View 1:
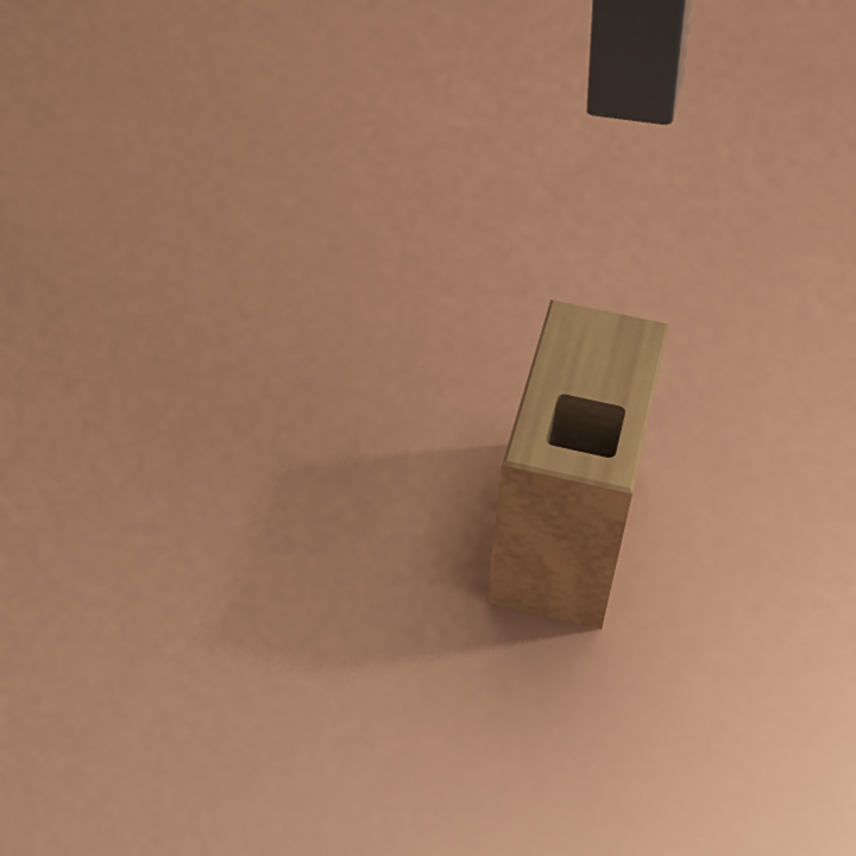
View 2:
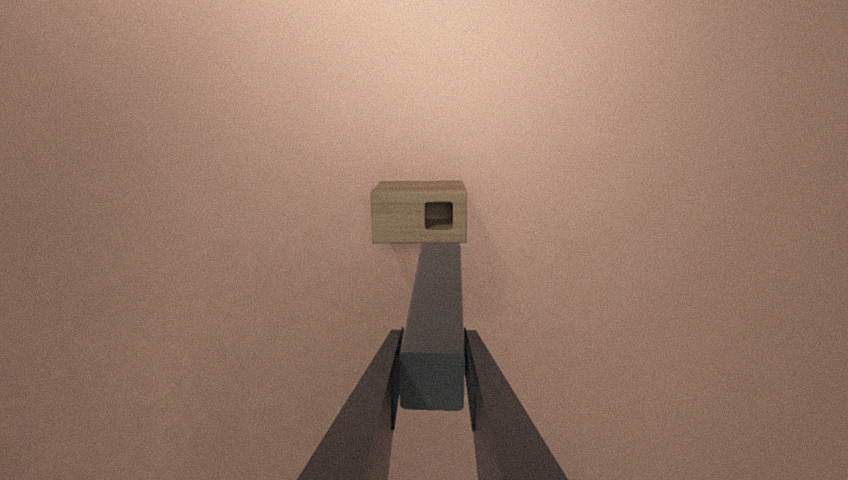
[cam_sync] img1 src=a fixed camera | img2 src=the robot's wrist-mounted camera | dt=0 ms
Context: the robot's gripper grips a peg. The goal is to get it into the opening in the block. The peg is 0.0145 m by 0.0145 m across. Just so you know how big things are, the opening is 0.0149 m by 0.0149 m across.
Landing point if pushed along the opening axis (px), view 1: x=578, y=424
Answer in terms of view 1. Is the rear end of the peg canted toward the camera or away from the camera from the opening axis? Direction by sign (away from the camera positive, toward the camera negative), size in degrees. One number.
2
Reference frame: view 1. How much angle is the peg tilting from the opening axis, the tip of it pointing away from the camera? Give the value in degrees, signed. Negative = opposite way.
-2
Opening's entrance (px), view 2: x=438, y=215
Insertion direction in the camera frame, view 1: [-0.03, 0.65, 0.76]
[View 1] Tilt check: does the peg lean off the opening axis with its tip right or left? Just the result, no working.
Right
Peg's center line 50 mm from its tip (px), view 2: x=436, y=322
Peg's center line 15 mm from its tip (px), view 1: x=641, y=17
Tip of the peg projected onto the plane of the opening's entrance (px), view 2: x=438, y=218
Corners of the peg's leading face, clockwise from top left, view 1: x=600, y=66, x=684, y=77, x=671, y=126, x=584, y=114
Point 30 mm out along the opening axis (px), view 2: x=439, y=227
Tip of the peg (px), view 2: x=440, y=261
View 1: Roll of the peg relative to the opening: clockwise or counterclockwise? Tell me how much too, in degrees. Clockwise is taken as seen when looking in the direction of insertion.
Clockwise, 1 deg
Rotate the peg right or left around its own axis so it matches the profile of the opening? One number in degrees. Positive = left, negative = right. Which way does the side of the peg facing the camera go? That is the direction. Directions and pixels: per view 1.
-1
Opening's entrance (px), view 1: x=586, y=425
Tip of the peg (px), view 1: x=635, y=95
